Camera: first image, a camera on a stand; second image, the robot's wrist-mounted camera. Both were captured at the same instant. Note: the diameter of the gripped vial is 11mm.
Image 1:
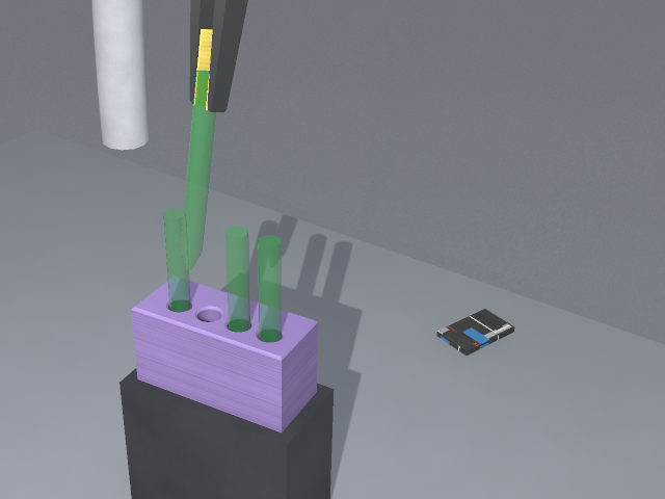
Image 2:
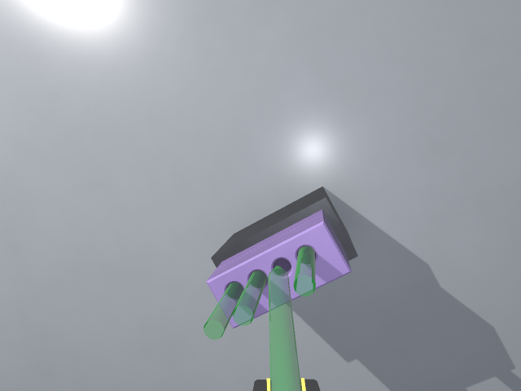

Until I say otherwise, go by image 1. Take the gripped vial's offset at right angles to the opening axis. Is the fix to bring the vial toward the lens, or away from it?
Away from the lens, 4.1 mm.
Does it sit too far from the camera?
No.
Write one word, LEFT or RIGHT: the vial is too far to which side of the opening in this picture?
LEFT
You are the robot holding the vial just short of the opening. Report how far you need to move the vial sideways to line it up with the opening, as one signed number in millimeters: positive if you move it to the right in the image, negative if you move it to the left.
+8.9 mm
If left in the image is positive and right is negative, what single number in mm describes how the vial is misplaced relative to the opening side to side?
+8.9 mm
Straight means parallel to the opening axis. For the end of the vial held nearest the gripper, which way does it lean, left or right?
right
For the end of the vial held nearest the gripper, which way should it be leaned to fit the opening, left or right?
left
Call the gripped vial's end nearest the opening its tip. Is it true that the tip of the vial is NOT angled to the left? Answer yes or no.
no
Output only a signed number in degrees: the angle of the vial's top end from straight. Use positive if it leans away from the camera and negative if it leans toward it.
12
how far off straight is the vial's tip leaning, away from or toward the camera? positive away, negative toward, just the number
-12°
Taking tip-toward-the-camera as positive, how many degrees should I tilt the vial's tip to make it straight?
-12 degrees
